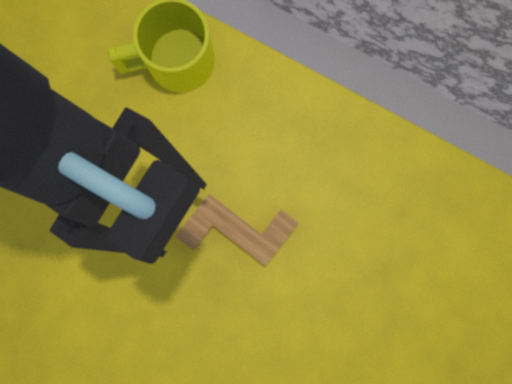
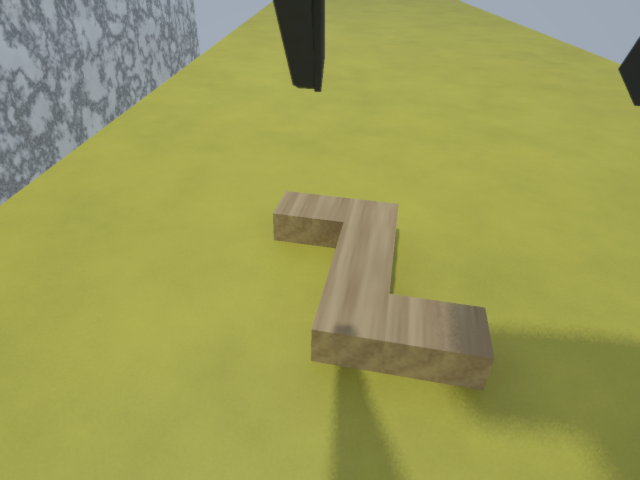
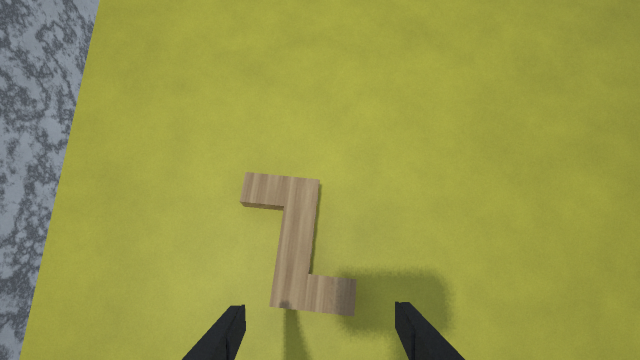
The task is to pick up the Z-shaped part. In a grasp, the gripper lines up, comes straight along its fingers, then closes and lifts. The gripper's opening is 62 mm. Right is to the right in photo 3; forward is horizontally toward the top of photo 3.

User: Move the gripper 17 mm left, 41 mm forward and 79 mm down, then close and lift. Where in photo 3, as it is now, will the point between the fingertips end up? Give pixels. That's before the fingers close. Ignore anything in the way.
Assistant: [294, 243]

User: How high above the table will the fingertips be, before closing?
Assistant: 11 mm

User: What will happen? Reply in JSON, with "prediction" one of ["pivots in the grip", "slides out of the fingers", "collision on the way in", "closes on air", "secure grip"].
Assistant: {"prediction": "secure grip"}

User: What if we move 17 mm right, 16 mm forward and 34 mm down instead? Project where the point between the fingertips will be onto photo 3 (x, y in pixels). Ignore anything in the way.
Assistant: [353, 279]

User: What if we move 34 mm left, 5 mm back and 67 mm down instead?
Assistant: [263, 317]
